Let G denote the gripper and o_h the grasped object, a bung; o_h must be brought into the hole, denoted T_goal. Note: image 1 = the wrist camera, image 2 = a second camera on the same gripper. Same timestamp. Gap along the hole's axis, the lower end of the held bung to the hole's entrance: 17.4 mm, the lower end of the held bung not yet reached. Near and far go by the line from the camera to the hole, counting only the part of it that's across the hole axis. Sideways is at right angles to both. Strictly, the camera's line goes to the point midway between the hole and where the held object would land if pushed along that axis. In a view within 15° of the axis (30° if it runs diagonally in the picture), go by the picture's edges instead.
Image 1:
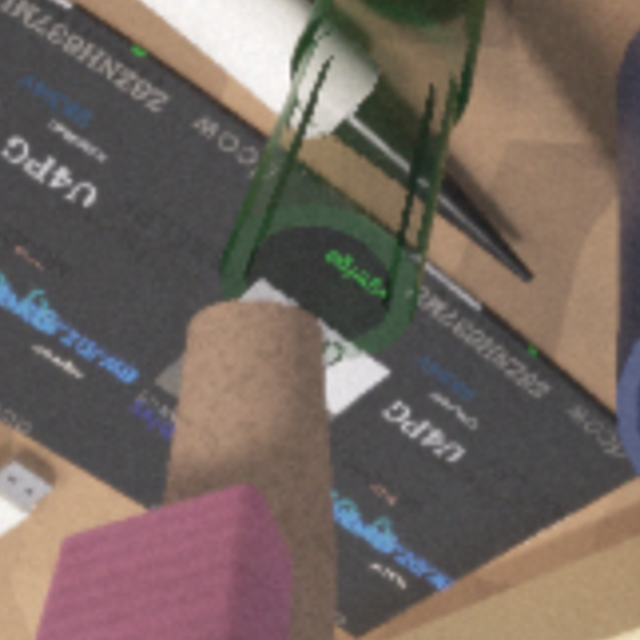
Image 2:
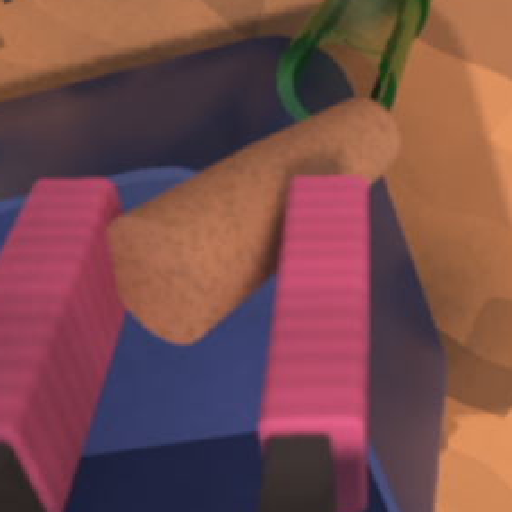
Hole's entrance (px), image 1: (318, 286)
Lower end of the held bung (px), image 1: (256, 331)
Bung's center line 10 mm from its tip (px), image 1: (251, 431)
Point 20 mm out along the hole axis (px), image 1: (281, 414)
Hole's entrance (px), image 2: (336, 85)
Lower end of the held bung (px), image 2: (366, 134)
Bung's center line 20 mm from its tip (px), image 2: (284, 191)
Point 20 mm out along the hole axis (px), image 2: (310, 137)
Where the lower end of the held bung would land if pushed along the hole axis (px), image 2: (382, 89)
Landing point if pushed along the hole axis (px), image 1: (291, 223)

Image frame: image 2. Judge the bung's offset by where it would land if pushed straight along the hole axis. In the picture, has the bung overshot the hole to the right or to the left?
It has overshot to the right.

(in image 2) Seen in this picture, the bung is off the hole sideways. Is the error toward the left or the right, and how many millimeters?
Toward the right, 7.7 mm
